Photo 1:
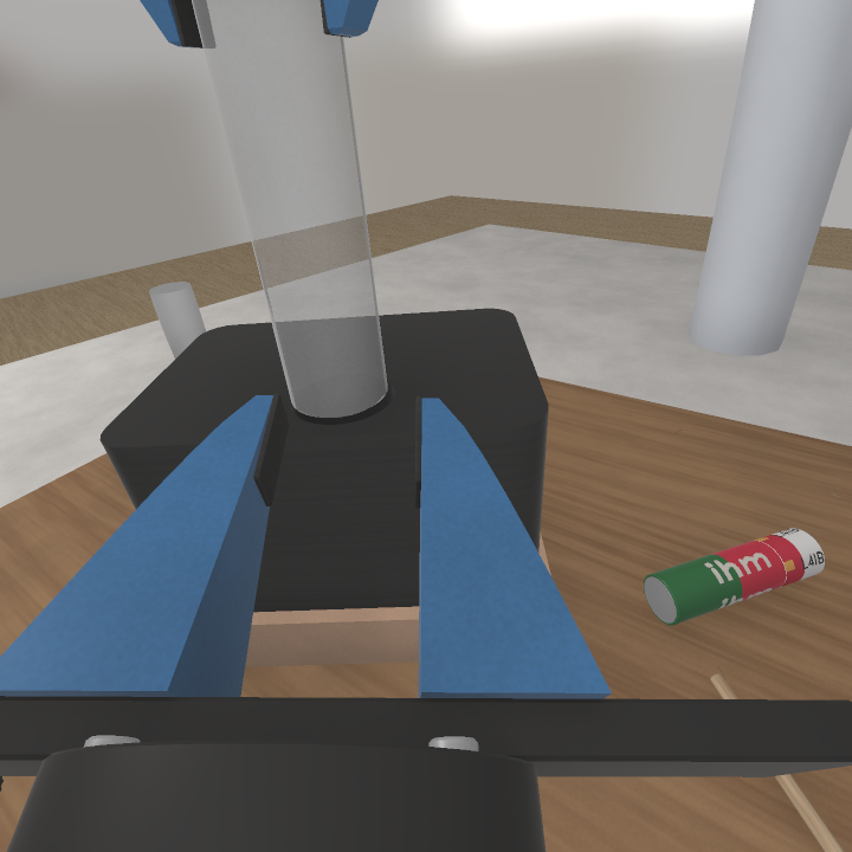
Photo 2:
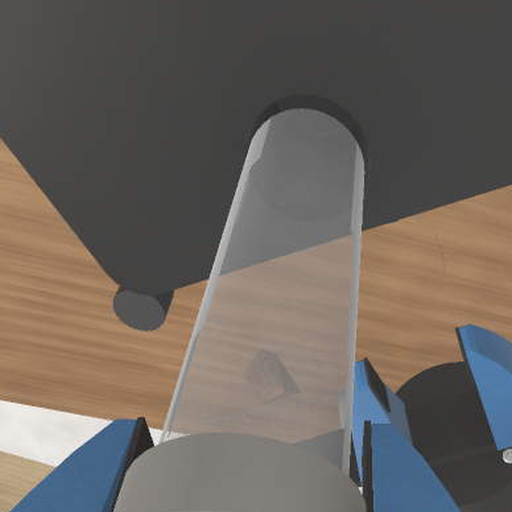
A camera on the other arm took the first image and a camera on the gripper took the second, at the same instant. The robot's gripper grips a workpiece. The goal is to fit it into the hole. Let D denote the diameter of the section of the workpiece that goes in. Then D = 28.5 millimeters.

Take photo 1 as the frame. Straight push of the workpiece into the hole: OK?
Yes. It's lined up and straight, so slide it straight in.

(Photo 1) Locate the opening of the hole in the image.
[343, 397]

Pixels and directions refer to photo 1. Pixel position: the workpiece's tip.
[340, 395]

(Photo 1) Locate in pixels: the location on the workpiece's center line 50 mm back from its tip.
[307, 216]

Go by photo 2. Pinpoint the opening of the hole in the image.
[307, 163]

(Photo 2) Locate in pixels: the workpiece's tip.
[306, 169]

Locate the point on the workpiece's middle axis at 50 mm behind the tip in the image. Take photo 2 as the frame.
[284, 295]

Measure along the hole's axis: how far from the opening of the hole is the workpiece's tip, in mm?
1.2 mm

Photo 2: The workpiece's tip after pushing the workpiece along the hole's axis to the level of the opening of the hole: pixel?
[306, 166]

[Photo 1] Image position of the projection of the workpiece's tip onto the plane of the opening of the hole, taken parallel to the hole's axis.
[341, 398]

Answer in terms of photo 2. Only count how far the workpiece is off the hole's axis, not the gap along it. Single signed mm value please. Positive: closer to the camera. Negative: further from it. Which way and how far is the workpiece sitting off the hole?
-0.9

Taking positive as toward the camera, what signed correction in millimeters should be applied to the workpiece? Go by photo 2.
+0.9 mm
